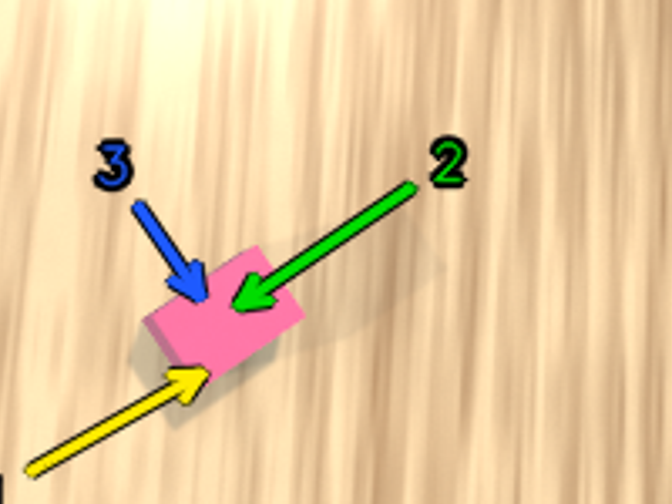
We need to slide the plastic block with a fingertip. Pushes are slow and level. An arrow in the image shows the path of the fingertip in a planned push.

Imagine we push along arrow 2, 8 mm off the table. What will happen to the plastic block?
It slides along with almost no turn.
